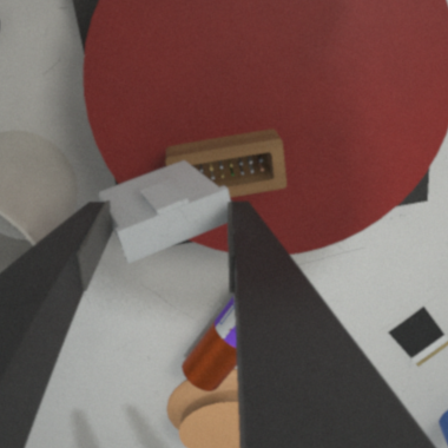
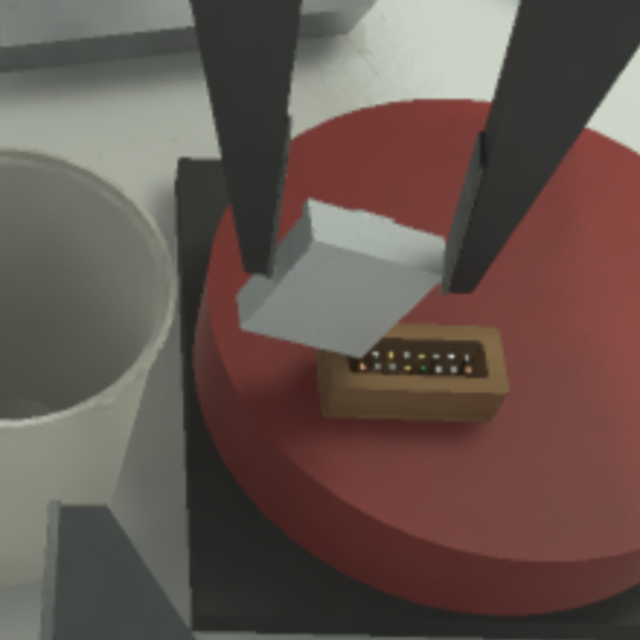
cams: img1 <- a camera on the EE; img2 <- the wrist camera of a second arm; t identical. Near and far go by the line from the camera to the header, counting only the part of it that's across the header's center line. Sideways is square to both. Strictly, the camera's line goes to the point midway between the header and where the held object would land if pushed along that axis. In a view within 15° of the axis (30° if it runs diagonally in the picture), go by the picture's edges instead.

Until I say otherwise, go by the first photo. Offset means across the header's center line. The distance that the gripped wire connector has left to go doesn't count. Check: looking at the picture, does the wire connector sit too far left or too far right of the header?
Too far left
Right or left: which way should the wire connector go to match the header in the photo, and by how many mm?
Right, 24.0 mm
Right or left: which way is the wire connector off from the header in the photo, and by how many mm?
Left, 24.0 mm
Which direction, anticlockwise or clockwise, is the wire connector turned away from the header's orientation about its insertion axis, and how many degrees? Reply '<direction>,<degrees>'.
anticlockwise,2.7
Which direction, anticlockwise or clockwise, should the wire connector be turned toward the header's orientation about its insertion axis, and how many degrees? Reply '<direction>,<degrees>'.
clockwise,2.7
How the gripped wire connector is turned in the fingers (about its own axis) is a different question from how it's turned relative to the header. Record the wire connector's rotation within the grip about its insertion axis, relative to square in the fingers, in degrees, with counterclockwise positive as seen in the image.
+11.9°
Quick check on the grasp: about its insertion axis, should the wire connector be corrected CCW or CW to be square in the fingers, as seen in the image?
CW
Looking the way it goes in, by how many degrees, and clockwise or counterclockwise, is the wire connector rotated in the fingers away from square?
It's rotated 11.9° counterclockwise away from square.
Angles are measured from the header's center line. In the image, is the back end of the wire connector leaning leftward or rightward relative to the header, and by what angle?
Rightward, 20.1°
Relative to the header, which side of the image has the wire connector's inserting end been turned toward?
Left
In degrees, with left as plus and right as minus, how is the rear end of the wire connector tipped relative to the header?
-20.1°
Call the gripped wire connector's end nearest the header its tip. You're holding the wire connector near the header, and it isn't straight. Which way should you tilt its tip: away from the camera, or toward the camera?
toward
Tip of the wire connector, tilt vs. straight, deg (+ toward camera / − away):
-2.1°
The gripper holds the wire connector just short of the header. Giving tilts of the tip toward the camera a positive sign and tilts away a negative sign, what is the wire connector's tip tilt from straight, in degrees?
-2.1°
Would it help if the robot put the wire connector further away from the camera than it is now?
No
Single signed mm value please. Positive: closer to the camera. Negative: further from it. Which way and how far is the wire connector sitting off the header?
-0.9
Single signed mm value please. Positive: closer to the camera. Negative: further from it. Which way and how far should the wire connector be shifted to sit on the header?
0.9
